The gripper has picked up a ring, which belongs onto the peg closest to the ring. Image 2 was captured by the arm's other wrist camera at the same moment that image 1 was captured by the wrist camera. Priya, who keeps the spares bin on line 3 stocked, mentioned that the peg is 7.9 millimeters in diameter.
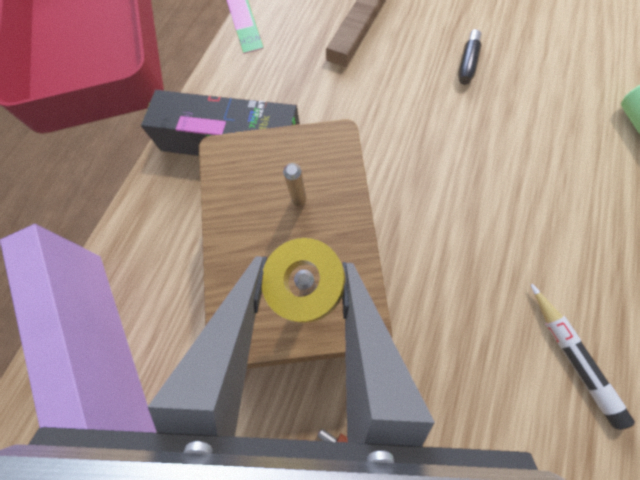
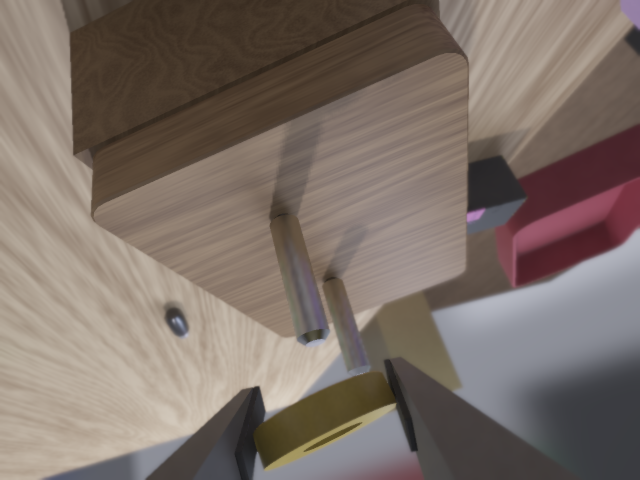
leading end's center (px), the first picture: (305, 281)
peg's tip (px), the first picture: (303, 278)
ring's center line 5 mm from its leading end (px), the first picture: (302, 279)
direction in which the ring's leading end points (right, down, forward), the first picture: [0.19, 0.30, 0.94]
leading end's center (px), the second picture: (319, 403)
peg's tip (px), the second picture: (315, 343)
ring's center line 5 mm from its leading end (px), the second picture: (329, 428)
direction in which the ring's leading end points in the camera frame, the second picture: [-0.41, -0.78, 0.47]
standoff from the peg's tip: 13.0 mm
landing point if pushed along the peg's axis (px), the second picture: (304, 342)
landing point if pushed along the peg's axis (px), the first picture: (308, 286)
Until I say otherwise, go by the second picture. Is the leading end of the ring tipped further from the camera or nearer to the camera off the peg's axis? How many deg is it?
nearer, 1°
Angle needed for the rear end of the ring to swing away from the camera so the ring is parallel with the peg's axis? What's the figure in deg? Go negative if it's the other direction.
-1
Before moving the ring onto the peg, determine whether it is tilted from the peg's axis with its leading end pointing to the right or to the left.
left
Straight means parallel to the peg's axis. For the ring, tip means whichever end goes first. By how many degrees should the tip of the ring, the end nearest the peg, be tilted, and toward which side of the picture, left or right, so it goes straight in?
9° to the right
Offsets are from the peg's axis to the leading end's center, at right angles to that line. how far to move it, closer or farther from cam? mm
farther, 2.8 mm
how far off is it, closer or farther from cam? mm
closer, 2.8 mm
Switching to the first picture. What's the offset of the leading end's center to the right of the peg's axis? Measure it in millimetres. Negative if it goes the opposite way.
1.9
